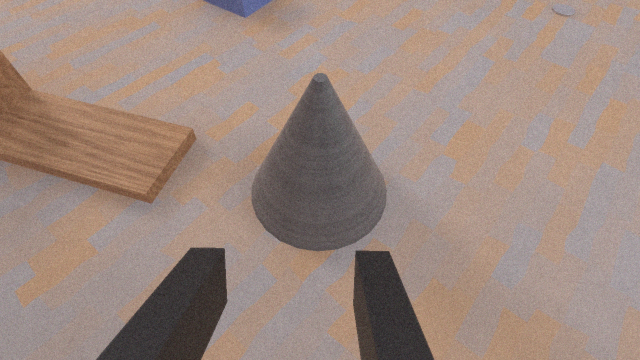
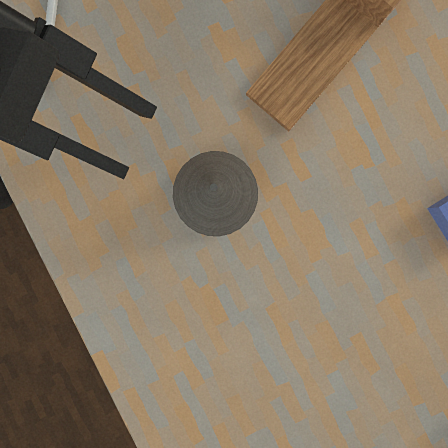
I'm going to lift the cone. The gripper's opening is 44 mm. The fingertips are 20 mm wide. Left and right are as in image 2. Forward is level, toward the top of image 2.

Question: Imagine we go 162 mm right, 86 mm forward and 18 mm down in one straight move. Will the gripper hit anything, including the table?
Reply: No
